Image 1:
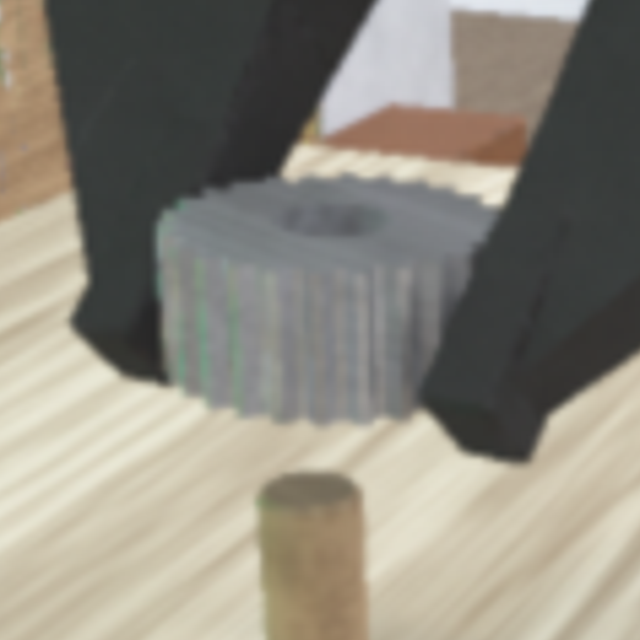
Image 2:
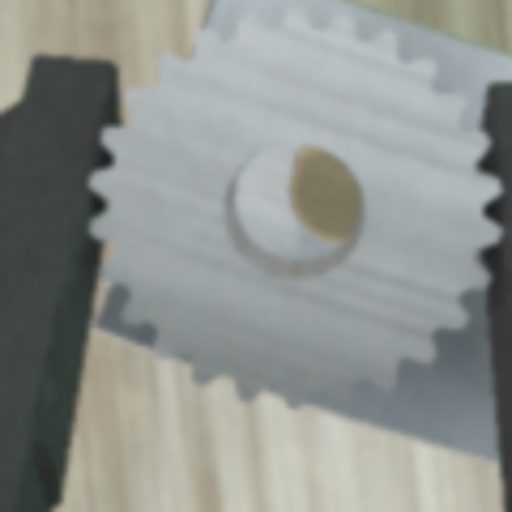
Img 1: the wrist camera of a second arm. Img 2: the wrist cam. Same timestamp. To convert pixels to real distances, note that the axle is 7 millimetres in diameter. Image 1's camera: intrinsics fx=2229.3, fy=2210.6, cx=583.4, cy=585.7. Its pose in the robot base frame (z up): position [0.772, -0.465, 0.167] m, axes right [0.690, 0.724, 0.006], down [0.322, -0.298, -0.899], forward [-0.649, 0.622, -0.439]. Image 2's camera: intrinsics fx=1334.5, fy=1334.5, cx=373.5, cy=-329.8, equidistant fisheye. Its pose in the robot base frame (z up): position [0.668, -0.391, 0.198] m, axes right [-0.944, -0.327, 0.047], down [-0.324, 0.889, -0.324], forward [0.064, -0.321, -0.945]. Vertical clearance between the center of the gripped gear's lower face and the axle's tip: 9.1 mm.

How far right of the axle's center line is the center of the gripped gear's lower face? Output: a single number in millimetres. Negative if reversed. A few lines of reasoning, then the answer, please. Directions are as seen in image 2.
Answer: Leading end at (298,199), axle at (342,192)
Gap along the axis ≈ 9.1 mm
Pushed straight on, it lands at (299,189)
Its miss has a component of 43.2 px left
Scale that way ≈ 15.48 px/mm
Offset = 43.2 / 15.48 = 2.8 mm
Answer: -2.8

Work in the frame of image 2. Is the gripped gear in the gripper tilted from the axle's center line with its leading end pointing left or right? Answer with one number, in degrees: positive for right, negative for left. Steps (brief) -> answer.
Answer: Leading end at (298,199)
10 mm back along its center line: (294,212)
If it were straight, that would be at (296,211)
The difference has a component of 2.1 px left
At about 19.78 px/mm, that's 2.1 / 19.78 = 0.1 mm
Its rear end leans asin(0.1 / 10) = 1° that way, so its leading end points right
Answer: +1
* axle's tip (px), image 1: (309,488)
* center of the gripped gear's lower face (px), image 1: (338,364)
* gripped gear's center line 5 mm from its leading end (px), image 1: (335,289)
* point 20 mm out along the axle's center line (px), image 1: (293,190)
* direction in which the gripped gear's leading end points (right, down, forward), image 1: [-0.02, 0.90, 0.44]
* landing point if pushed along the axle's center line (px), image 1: (344,497)
